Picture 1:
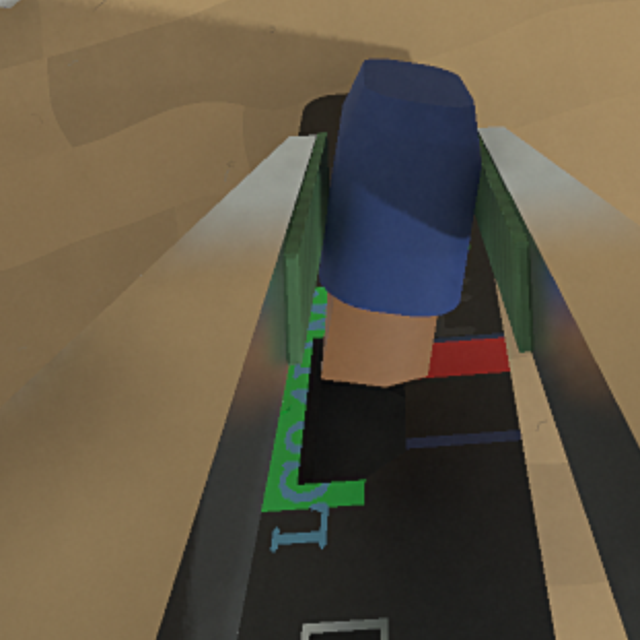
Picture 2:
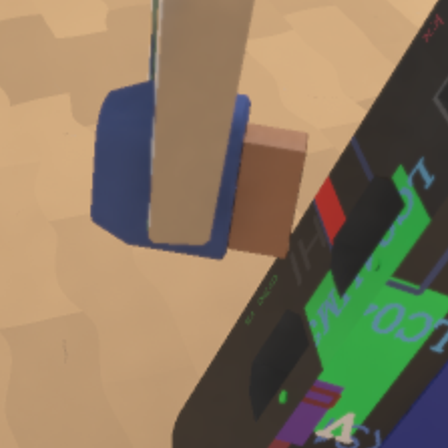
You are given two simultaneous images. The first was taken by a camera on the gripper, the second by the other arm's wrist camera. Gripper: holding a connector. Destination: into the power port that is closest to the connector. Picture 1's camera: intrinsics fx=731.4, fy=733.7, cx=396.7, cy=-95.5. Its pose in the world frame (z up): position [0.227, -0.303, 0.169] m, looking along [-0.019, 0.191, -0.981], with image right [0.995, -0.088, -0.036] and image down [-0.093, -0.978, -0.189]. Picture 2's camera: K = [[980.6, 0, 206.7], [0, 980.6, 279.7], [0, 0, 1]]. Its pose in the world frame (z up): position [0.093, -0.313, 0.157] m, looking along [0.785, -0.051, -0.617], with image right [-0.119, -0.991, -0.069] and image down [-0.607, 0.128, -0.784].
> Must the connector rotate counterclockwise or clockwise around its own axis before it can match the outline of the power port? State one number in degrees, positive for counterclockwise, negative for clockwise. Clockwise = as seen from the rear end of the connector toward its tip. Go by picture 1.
-2
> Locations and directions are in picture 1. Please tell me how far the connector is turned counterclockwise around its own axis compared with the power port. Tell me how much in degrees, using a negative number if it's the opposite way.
+2
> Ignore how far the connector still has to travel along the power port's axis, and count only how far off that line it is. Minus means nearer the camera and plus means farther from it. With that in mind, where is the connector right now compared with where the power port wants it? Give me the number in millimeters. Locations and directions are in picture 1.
-1.6 mm
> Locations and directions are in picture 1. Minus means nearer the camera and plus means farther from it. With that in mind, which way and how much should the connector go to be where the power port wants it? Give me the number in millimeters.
+1.6 mm
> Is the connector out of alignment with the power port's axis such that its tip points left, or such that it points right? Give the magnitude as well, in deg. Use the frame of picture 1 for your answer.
Left, 17 degrees
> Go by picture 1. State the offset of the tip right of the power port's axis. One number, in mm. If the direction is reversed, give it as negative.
+3.3
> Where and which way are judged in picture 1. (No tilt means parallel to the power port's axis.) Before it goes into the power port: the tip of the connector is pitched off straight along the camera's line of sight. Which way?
Toward the lens
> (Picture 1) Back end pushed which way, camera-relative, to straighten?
Toward the camera.
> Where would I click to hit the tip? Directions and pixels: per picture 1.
(373, 337)
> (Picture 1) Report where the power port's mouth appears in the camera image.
(355, 400)
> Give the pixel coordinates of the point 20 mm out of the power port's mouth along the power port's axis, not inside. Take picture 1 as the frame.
(336, 275)
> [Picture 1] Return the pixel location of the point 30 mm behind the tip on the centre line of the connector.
(414, 85)
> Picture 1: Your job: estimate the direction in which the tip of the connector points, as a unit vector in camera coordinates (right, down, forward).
[-0.16, 0.99, -0.01]
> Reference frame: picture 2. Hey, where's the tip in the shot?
(298, 189)
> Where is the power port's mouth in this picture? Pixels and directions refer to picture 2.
(362, 230)
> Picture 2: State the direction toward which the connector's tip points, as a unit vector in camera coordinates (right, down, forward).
[0.98, 0.17, -0.04]
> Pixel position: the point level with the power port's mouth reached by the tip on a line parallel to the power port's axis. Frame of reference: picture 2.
(360, 212)
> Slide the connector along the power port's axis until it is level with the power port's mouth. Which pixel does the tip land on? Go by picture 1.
(382, 406)
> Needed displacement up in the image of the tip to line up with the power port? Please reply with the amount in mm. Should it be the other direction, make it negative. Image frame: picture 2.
-2.5
